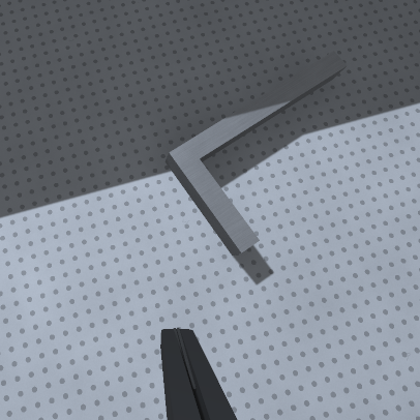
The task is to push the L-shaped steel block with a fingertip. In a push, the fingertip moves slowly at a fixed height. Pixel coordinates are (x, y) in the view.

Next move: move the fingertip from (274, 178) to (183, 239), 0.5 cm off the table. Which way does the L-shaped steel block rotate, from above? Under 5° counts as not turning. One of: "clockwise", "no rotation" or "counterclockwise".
clockwise
